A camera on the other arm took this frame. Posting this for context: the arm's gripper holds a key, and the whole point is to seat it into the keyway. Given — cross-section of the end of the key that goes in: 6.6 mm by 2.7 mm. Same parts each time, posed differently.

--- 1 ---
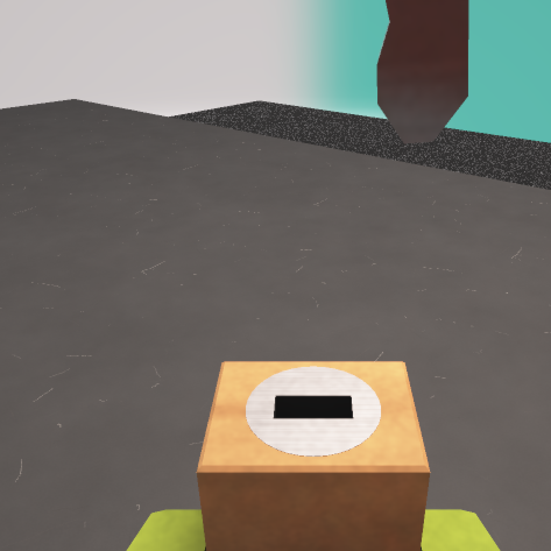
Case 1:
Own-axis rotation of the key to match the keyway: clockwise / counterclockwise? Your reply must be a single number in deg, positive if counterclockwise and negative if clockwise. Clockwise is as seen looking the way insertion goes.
9.8
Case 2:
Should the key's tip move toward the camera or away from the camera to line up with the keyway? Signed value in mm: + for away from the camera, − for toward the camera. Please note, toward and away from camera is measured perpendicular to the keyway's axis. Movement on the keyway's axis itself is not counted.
0
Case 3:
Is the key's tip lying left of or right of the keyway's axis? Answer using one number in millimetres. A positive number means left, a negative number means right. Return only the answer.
-8
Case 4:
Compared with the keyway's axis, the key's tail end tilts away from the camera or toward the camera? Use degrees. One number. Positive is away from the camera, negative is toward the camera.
-9.8

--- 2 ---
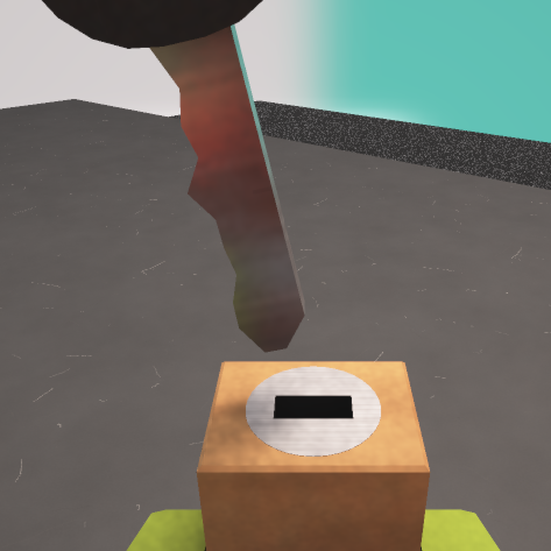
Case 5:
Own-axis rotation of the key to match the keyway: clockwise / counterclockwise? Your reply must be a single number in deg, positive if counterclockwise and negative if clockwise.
-1.4
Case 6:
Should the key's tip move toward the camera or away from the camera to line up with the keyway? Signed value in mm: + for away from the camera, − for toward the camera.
-2
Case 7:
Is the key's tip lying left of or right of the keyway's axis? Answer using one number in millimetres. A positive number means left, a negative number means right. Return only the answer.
3
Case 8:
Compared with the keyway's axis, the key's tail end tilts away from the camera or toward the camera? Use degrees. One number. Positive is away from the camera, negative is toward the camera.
1.0

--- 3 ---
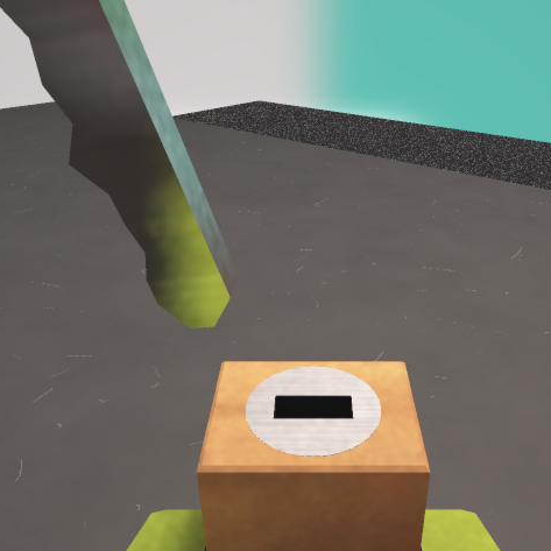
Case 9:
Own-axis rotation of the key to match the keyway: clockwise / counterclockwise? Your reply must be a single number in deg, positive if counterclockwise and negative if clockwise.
7.0
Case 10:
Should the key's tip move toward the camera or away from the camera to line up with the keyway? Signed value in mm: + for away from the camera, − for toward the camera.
1
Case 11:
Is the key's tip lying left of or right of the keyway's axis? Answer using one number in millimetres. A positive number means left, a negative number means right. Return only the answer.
9
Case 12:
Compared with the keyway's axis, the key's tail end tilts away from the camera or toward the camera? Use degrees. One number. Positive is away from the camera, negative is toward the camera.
-13.7

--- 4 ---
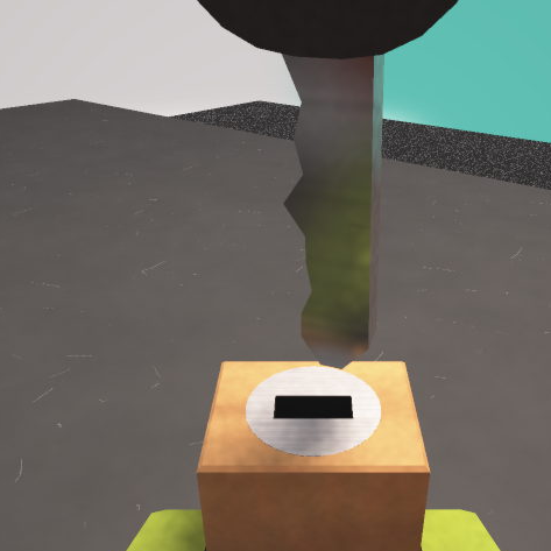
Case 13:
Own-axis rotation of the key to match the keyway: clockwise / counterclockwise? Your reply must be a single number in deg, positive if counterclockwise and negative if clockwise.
19.0
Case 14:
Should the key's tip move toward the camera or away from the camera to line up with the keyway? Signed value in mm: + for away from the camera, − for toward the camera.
0
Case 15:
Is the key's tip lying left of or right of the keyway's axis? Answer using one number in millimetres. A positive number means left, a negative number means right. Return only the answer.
-2
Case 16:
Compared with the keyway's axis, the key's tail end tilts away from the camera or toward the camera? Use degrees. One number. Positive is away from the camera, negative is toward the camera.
-9.0

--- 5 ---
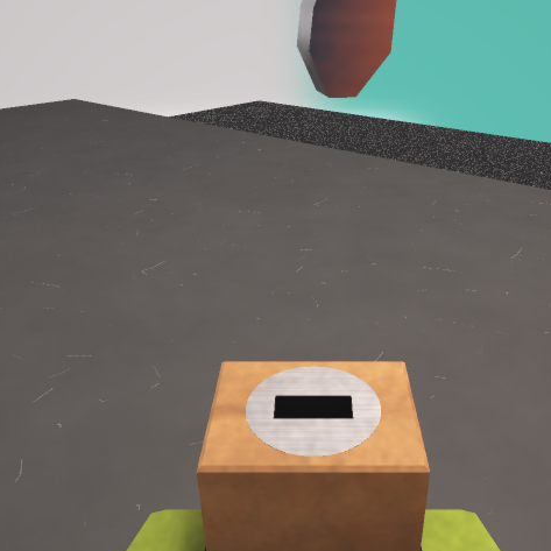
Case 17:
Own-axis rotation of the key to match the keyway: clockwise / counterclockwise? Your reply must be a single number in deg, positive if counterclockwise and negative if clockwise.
-18.5
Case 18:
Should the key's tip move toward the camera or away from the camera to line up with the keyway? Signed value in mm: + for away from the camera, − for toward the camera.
0
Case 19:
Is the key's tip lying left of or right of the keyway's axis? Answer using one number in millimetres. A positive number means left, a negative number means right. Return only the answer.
-2
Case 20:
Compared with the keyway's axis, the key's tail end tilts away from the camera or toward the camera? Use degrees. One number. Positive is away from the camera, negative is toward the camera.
0.2

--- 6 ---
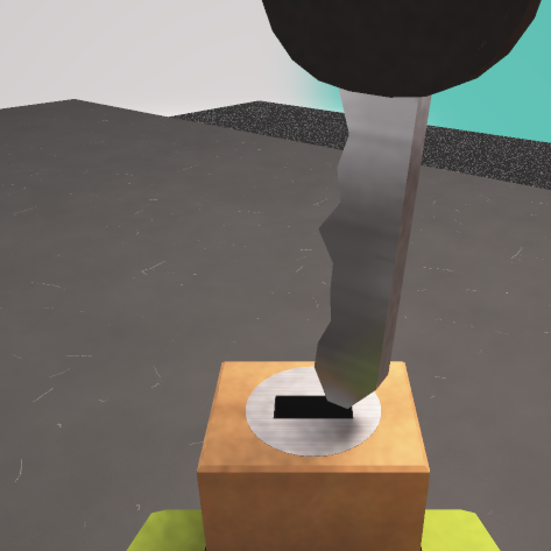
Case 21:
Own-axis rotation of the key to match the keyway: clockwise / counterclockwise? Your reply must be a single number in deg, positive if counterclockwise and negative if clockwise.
28.8
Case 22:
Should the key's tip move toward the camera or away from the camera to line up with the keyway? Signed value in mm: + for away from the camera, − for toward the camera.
1
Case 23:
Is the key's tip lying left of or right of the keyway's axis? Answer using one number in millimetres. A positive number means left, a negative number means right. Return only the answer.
-3
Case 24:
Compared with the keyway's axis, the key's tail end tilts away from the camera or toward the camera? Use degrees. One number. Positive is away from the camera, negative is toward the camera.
1.6

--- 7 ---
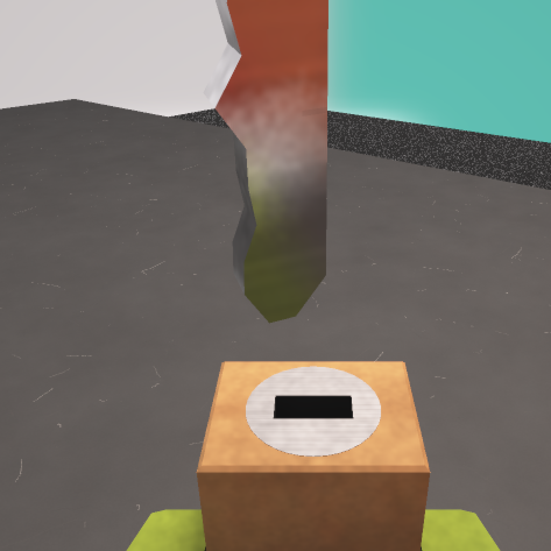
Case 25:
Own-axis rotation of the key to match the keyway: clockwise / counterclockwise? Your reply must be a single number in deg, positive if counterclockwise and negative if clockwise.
-21.8
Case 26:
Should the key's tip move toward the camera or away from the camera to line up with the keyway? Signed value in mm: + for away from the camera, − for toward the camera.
6
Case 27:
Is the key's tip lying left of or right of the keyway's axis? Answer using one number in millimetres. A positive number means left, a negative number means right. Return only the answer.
3
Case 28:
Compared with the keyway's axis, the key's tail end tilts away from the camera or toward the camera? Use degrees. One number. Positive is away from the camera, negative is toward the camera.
-8.2

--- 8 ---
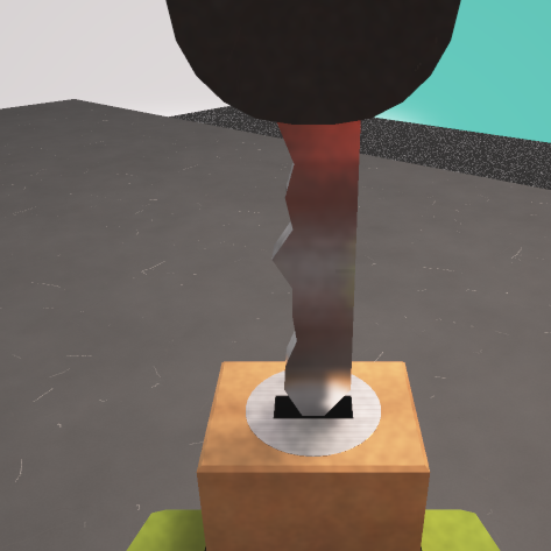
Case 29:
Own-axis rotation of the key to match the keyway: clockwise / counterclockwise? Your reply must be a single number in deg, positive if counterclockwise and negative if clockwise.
0.0
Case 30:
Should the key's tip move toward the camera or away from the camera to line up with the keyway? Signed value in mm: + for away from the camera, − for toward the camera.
0
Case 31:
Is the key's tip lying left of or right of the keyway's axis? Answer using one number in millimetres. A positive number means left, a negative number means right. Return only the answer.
0
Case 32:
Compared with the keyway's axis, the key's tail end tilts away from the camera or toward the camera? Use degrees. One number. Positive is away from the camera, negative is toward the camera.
0.0
